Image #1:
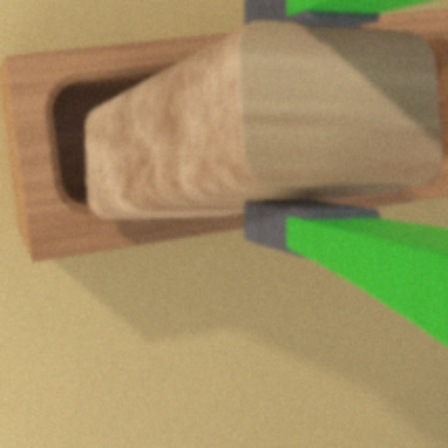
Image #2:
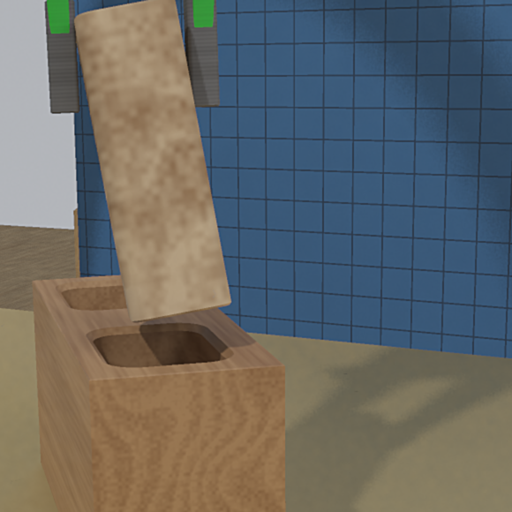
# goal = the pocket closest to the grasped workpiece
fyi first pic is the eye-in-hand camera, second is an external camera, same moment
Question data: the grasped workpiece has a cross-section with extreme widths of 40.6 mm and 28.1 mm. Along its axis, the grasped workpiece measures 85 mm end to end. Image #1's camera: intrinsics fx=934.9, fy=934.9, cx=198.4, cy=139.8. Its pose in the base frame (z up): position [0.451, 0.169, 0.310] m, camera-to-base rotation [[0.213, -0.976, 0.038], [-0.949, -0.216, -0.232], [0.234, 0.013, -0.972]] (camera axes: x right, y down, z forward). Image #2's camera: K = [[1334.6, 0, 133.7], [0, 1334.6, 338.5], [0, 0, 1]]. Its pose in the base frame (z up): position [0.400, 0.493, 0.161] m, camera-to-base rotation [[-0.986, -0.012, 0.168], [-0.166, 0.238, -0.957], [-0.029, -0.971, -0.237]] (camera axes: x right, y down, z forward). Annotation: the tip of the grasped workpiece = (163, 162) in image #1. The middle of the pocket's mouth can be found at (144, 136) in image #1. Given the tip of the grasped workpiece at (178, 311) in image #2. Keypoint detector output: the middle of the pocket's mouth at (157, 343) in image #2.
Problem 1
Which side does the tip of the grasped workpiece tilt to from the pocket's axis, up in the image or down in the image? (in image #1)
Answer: down
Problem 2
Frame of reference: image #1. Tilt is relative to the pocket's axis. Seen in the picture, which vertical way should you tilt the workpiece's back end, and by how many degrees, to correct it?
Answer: Down, 9°
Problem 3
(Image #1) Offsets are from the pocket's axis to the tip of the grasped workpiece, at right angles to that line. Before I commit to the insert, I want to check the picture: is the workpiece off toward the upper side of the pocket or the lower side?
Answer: It's off toward the lower side in the picture.
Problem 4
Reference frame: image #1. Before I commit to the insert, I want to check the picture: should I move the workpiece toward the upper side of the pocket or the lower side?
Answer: Move it toward the upper side in the picture.
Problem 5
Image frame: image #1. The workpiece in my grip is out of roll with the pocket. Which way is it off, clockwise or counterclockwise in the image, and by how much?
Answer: Clockwise, by 7°.
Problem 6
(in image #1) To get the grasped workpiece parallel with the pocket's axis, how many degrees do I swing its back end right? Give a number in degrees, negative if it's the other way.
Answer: -10
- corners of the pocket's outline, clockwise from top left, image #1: (49, 84), (219, 64), (234, 186), (65, 211)
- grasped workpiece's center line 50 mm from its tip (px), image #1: (252, 134)
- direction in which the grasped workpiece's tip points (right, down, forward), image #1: [-0.40, 0.14, 0.91]
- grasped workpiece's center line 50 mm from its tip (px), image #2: (146, 139)
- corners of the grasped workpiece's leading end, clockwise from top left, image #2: (130, 317), (218, 300), (231, 304), (134, 323)
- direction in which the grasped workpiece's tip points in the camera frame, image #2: [0.19, 0.98, 0.06]
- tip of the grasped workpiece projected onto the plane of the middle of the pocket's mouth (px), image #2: (179, 340)
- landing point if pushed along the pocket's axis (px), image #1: (156, 161)
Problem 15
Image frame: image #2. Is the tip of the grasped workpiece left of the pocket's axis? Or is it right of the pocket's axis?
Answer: right
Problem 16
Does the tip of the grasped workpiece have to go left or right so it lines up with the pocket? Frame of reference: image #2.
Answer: left
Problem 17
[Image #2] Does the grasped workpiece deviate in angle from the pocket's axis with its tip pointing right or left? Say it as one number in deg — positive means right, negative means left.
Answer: 9
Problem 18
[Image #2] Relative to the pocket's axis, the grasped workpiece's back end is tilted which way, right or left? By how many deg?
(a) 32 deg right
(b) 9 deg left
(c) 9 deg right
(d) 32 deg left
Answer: b
